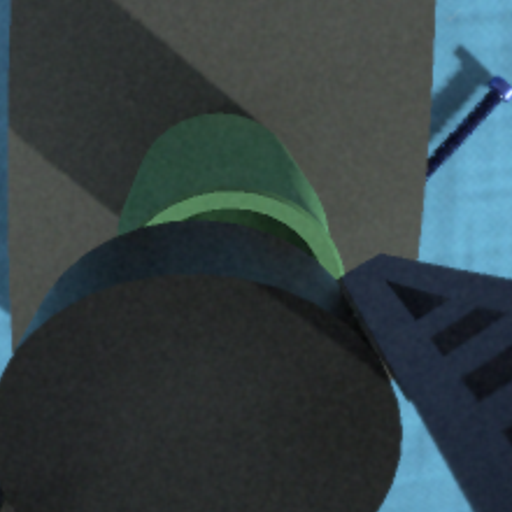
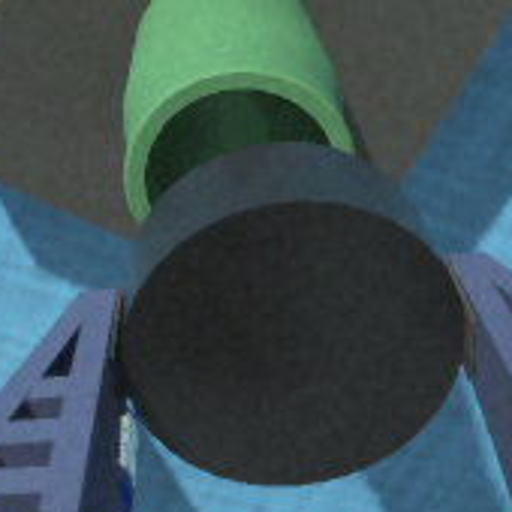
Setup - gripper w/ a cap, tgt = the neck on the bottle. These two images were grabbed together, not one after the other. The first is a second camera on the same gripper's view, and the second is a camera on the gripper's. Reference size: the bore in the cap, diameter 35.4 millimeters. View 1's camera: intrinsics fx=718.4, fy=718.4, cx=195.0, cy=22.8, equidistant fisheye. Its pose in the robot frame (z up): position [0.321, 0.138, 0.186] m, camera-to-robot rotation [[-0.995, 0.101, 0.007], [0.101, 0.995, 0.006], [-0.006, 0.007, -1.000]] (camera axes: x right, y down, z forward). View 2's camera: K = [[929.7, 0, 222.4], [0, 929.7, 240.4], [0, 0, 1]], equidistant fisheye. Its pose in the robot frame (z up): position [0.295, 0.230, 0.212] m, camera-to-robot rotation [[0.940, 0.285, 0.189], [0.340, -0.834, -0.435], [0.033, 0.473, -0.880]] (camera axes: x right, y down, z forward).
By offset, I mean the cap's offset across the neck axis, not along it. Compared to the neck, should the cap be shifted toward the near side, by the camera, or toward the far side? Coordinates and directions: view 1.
Toward the far side, 1.0 mm.
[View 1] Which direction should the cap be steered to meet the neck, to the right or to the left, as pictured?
It should be steered to the right.
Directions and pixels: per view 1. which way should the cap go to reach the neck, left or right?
right
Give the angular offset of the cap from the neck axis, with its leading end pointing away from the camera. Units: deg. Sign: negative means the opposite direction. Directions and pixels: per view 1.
-1
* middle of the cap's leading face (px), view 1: [196, 379]
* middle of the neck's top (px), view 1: [228, 301]
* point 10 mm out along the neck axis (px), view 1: [231, 329]
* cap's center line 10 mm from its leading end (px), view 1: [195, 426]
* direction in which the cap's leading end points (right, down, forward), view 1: [0.02, -0.02, 1.00]
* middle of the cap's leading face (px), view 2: [281, 284]
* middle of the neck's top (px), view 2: [241, 180]
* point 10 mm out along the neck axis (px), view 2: [245, 210]
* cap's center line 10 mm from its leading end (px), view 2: [289, 328]
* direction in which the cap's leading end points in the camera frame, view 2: [-0.05, -0.47, 0.88]
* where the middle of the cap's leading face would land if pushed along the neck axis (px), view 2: [266, 196]
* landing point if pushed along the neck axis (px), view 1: [197, 296]
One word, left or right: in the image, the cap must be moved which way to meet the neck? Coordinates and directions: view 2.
left
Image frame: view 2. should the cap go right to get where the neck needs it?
no
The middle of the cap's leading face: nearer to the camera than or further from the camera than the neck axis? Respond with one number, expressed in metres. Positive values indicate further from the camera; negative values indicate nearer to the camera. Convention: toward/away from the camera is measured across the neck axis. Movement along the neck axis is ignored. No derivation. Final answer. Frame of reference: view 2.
+0.0032
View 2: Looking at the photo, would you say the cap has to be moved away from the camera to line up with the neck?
No
